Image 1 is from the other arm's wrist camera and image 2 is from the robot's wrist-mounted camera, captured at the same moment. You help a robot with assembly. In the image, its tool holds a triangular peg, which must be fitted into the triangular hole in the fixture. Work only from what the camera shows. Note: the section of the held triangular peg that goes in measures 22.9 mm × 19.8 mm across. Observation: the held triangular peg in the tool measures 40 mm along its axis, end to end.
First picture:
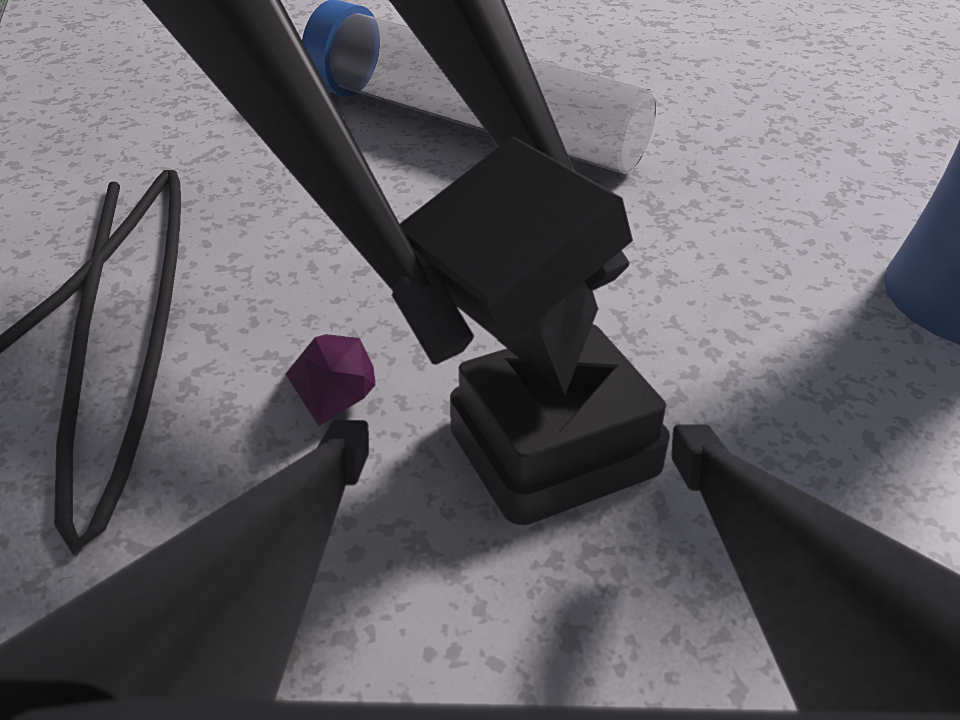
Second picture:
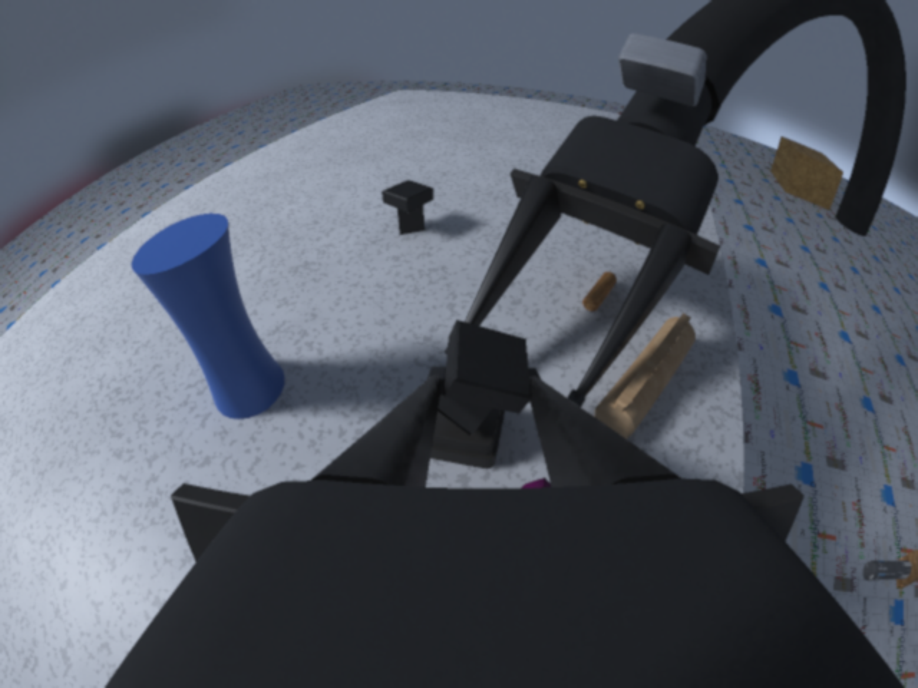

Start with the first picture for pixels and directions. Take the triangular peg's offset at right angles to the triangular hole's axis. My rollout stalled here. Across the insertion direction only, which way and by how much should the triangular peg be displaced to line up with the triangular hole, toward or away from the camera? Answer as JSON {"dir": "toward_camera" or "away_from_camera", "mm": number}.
{"dir": "toward_camera", "mm": 3.4}
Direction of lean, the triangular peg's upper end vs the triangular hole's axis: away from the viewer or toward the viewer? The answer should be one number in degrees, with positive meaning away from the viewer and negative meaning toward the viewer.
-12
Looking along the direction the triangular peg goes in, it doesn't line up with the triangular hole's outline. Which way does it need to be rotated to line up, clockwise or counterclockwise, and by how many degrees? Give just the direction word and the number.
clockwise 11
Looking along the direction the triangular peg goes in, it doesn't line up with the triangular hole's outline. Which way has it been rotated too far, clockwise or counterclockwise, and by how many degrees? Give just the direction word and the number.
counterclockwise 11
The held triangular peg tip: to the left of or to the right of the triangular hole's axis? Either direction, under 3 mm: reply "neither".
neither
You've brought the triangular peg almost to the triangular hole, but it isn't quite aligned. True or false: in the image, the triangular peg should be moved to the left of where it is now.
False
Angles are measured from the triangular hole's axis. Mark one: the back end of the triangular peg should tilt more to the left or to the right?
right
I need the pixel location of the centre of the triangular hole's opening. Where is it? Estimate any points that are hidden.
(560, 383)
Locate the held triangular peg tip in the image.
(553, 347)
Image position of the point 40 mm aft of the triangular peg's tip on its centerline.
(500, 211)
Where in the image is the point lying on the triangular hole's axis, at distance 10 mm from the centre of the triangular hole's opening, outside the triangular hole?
(563, 348)
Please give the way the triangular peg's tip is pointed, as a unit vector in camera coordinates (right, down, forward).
[0.30, 0.60, 0.74]
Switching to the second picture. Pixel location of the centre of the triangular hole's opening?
(461, 411)
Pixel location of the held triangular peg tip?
(459, 409)
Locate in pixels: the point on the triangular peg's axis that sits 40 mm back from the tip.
(493, 356)
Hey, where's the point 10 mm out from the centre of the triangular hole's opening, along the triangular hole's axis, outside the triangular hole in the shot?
(461, 399)
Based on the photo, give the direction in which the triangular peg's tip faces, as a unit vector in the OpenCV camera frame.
[-0.33, 0.63, 0.70]
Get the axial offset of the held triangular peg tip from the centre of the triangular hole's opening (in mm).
7.2 mm
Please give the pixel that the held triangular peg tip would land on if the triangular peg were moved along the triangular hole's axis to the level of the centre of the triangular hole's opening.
(459, 418)
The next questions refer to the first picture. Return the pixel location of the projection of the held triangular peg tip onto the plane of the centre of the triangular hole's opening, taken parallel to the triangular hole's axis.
(550, 372)
